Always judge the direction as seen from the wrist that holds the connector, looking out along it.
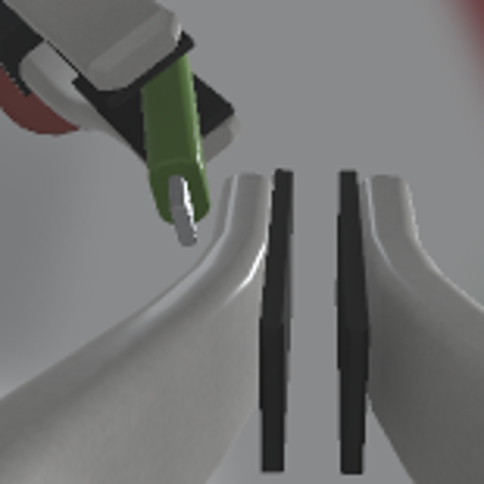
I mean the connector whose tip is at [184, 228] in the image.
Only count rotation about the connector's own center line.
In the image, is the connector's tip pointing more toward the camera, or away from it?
toward
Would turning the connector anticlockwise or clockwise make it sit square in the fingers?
clockwise
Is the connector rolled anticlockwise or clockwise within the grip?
anticlockwise
